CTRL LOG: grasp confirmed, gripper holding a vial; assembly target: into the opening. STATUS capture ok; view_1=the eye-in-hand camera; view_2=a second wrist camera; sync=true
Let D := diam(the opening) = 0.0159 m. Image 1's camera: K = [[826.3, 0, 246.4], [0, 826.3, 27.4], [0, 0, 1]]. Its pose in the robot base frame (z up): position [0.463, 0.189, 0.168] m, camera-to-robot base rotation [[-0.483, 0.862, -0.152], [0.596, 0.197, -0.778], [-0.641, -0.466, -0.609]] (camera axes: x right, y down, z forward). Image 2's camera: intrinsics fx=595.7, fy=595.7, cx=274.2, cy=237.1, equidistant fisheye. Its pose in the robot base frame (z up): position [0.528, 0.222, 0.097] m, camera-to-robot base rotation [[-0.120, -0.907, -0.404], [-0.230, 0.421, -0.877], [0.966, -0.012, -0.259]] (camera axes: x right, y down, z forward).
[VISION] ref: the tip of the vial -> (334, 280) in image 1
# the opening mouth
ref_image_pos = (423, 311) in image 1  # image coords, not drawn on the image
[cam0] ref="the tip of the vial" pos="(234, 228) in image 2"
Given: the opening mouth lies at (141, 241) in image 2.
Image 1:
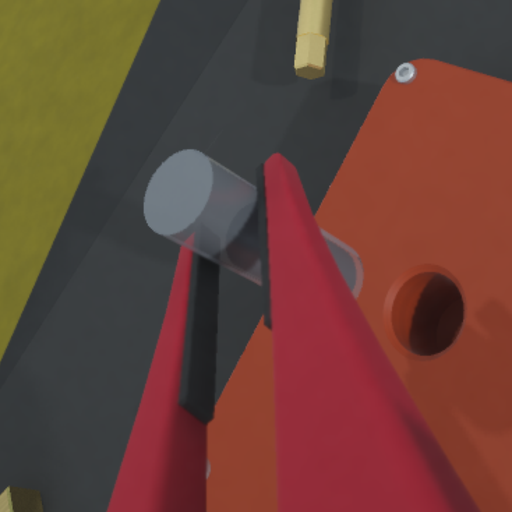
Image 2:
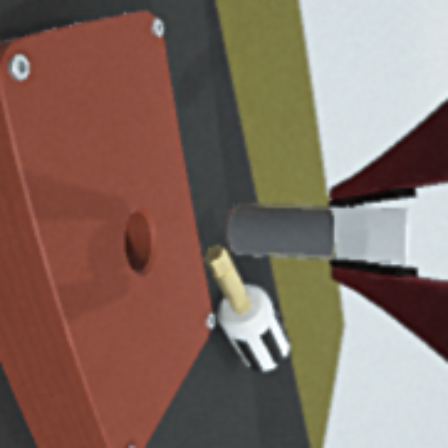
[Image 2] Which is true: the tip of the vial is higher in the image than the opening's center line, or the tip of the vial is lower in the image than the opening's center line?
higher

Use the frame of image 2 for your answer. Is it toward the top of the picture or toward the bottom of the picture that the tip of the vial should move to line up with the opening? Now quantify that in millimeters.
3.0 mm down

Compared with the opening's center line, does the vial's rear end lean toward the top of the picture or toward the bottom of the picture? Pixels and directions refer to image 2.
down

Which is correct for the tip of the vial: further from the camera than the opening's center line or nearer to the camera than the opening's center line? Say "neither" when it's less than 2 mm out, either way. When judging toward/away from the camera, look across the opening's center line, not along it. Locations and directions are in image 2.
neither

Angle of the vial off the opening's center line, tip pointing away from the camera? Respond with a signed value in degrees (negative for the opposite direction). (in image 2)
1.2

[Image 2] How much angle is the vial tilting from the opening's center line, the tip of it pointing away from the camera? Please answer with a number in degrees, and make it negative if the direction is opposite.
1.2

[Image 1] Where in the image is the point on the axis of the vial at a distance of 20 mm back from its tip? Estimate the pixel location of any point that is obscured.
(268, 243)

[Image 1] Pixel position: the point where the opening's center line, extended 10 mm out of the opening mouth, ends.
(395, 297)

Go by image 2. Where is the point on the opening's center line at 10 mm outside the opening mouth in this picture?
(176, 241)

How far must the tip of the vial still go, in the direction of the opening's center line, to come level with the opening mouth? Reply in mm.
25.4 mm

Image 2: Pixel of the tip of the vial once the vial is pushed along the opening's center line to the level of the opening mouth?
(143, 230)

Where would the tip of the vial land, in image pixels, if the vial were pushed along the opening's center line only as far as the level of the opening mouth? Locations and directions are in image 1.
(409, 317)

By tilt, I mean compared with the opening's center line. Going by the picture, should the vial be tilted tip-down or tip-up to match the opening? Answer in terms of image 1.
tip-up
